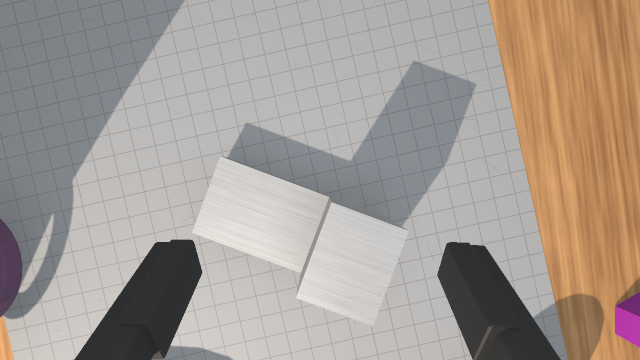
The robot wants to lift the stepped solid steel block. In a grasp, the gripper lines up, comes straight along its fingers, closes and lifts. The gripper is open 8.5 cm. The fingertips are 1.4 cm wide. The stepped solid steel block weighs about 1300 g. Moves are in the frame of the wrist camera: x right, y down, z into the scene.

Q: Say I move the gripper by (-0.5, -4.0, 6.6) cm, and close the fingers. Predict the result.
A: The fingers miss it, and close on air.

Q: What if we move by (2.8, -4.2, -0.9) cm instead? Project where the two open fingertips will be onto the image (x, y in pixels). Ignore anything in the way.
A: (276, 134) and (540, 137)
